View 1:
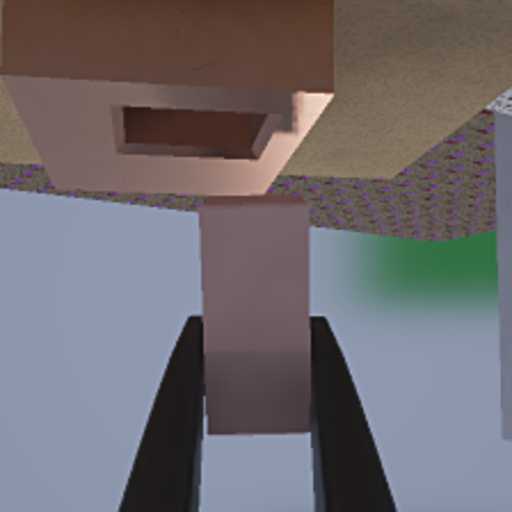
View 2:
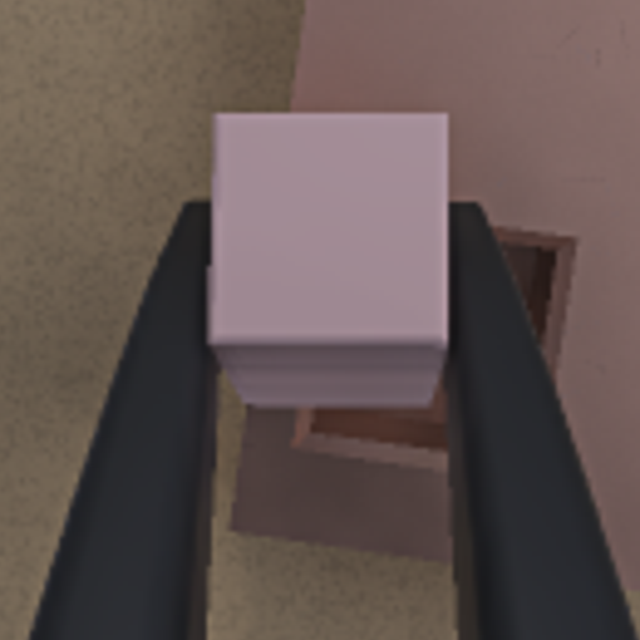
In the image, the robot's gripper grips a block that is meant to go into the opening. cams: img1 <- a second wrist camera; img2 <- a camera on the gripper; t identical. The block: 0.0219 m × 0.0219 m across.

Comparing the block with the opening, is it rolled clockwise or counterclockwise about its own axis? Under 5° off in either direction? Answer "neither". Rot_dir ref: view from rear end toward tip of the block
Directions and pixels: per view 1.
counterclockwise
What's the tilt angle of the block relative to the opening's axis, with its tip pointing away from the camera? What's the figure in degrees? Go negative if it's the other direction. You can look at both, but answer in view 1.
-18
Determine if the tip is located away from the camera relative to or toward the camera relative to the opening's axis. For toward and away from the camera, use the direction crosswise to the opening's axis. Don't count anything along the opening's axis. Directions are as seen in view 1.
away
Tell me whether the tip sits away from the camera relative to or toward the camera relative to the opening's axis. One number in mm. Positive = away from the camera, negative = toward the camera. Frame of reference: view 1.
+4.9
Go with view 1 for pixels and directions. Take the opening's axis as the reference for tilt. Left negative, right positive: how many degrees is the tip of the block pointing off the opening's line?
-2°
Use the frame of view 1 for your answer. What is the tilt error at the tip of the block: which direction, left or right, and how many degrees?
Left, 2°
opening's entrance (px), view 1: (192, 135)
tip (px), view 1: (253, 199)
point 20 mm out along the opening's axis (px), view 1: (191, 231)
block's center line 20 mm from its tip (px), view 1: (255, 291)
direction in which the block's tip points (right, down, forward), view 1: [-0.02, -0.98, -0.22]
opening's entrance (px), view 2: (434, 343)
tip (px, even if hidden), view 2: (337, 315)
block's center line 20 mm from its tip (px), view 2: (334, 284)
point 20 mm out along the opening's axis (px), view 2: (446, 371)
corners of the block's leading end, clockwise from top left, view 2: (253, 231), (423, 231), (424, 401), (250, 400)
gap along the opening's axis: 12.0 mm
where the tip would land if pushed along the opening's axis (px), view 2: (336, 301)
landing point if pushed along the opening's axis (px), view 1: (254, 143)
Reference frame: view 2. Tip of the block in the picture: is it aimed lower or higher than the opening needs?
lower
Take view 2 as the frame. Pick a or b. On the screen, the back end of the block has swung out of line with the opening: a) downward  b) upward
b
